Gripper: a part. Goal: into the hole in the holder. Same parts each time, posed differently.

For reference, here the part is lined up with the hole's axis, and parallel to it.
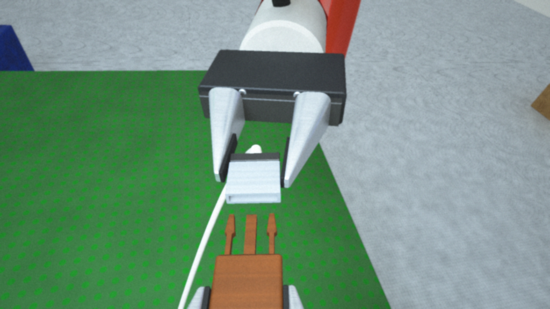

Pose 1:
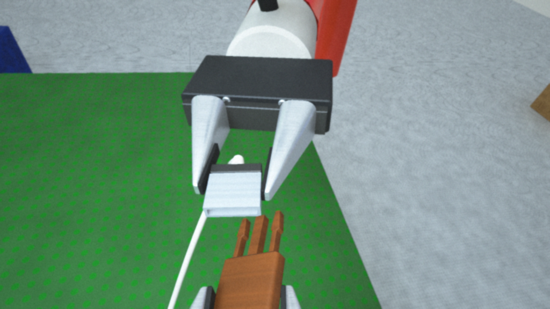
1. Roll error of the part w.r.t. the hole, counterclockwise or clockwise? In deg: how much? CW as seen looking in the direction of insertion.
29° counterclockwise

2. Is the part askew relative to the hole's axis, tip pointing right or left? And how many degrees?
8° right

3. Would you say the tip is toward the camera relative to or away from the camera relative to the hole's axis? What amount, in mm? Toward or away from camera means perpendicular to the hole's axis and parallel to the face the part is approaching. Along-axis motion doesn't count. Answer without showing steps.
2.2 mm toward

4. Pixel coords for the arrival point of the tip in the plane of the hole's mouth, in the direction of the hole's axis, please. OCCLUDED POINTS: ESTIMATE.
(263,210)

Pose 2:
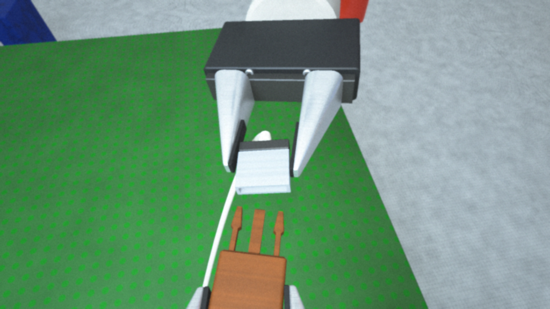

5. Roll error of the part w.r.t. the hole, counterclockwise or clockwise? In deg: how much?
10° clockwise

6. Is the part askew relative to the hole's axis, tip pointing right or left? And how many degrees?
5° right

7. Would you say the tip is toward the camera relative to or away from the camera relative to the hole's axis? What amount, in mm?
4.8 mm toward

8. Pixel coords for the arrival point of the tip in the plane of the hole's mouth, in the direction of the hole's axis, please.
(261,184)

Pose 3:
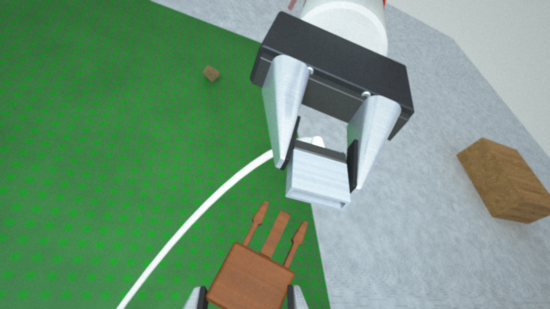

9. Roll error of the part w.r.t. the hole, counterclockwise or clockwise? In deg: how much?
7° counterclockwise

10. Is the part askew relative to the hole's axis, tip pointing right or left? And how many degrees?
22° right

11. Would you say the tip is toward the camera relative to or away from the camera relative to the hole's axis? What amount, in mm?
5.1 mm away

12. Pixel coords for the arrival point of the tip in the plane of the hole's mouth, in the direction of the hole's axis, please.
(285,205)

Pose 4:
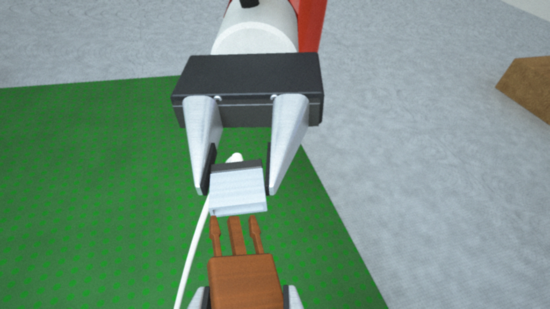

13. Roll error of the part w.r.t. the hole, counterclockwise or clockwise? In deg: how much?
24° clockwise

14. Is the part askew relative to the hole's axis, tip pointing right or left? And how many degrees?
9° left

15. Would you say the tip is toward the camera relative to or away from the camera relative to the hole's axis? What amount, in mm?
0.5 mm away

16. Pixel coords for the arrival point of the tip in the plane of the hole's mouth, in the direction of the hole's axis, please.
(232,210)

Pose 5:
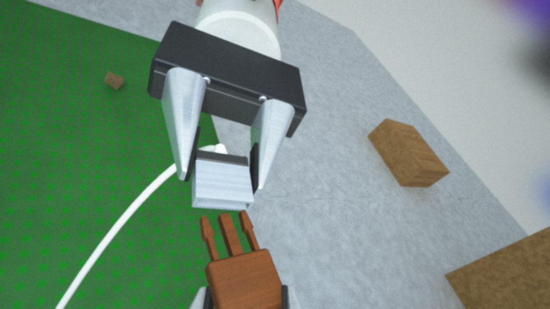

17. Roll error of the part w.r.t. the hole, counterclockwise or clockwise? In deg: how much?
0°

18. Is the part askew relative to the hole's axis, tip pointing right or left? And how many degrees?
13° left

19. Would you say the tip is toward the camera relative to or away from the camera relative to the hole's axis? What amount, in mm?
1.8 mm away

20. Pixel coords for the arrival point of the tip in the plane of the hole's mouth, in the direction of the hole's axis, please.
(222,206)
